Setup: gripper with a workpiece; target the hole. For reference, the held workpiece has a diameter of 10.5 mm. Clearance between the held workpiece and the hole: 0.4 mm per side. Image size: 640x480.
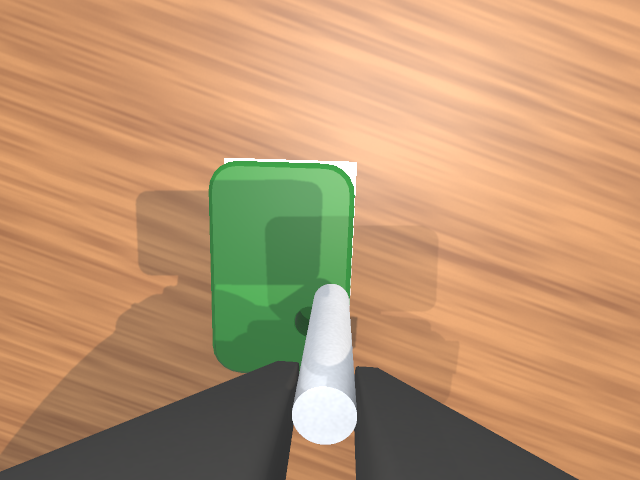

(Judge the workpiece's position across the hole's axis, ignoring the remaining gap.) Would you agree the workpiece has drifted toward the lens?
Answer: Yes
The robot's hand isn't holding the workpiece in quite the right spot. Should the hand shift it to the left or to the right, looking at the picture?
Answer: It should shift it to the left.
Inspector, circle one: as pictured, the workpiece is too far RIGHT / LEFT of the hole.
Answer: Right
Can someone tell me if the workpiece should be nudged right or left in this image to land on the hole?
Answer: It should be nudged left.
